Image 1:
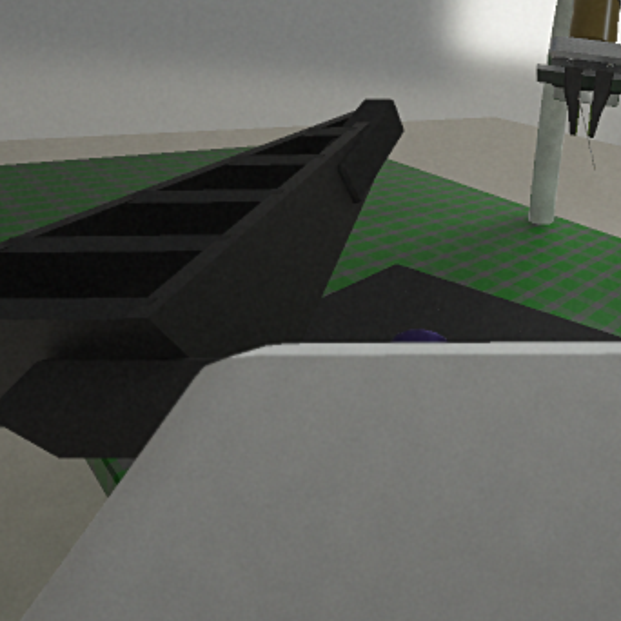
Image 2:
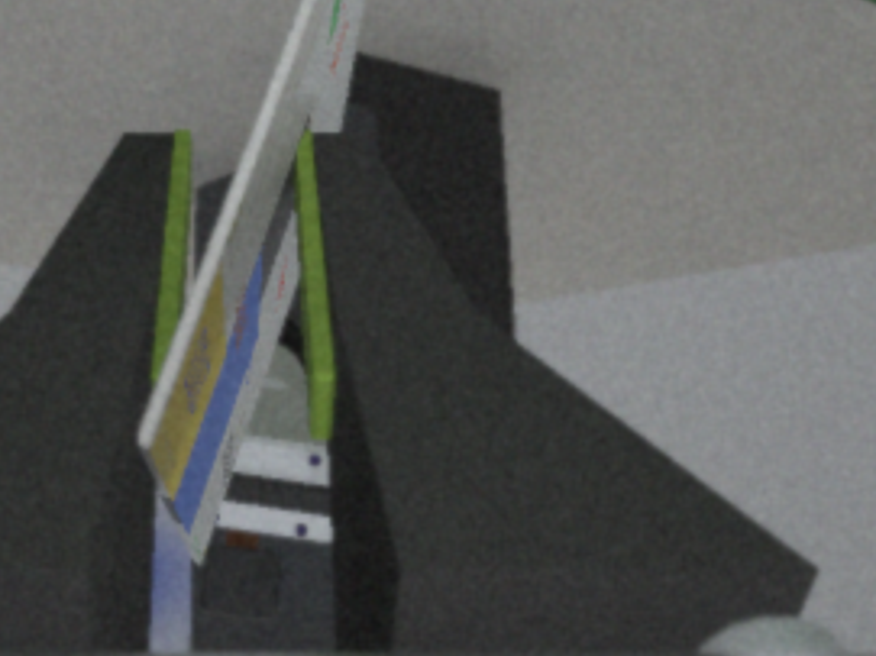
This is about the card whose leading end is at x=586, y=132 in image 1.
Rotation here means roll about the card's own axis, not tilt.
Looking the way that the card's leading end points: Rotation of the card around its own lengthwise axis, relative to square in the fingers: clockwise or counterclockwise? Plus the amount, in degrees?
clockwise, 19 degrees
